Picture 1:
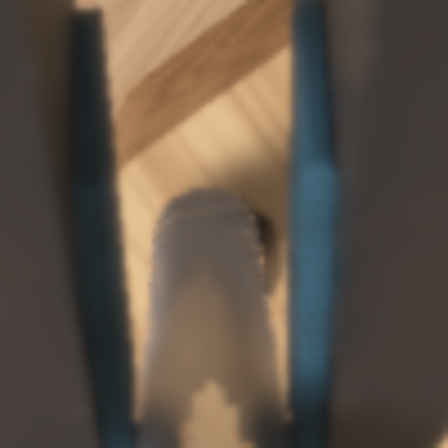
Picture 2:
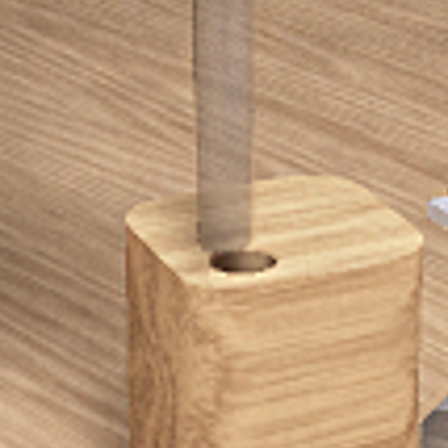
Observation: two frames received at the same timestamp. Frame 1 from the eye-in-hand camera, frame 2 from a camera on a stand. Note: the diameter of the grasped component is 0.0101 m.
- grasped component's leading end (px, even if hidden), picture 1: (205, 238)
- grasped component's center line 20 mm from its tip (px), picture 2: (224, 144)
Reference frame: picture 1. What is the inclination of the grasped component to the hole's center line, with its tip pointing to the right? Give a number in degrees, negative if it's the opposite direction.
0
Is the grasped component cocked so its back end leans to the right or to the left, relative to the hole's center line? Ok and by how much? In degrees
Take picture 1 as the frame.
0°
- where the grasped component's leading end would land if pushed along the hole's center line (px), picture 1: (205, 230)
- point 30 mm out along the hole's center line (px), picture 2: (243, 111)
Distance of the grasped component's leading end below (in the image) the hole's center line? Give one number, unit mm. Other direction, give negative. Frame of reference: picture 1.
-3.1
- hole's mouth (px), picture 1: (222, 262)
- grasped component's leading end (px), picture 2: (224, 243)
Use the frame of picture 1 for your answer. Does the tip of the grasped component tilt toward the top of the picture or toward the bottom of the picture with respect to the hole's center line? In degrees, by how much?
0°
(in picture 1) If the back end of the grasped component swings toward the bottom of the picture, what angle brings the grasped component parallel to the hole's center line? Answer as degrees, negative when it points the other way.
0
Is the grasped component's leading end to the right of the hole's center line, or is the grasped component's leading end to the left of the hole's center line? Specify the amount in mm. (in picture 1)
1.7 mm left
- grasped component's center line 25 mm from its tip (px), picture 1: (208, 296)
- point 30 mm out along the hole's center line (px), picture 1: (227, 335)
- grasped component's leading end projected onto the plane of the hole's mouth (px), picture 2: (224, 262)
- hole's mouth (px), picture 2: (243, 260)
